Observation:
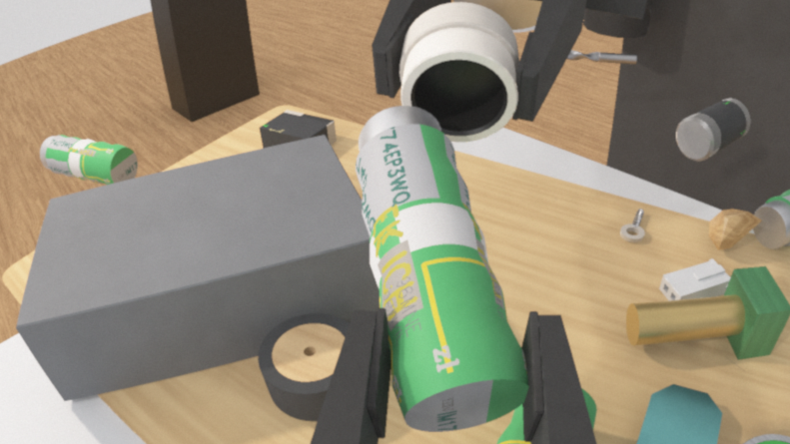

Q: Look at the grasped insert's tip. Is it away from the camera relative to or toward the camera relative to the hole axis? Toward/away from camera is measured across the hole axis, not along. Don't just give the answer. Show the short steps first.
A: Tip at (399, 137), hole at (459, 99)
Gap along the axis ≈ 4.5 mm
Pushed straight in, it lands at (401, 127)
Its miss has a component of 32.3 px away from the camera
Scale that way ≈ 2.73 px/mm
Offset = 32.3 / 2.73 = 11.8 mm
=> Away
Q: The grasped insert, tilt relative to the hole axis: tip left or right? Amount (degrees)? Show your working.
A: Tip at (399, 137)
50 mm back along its center line: (435, 282)
If it were straight, that would be at (379, 287)
The difference has a component of 55.2 px right
At about 4.49 px/mm, that's 55.2 / 4.49 = 12.3 mm
Its back end leans asin(12.3 / 50) = 14° that way, so its tip points left
=> Left, 14°
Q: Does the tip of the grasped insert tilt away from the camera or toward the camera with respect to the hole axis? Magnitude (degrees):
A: Away, 2°
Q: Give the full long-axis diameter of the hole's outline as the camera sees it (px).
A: 90 px
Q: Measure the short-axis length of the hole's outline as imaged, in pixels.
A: 70 px
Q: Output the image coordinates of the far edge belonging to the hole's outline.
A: (454, 133)
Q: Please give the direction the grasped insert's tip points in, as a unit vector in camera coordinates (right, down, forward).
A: [-0.23, -0.68, 0.70]
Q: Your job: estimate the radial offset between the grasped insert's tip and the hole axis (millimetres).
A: 19.6 mm
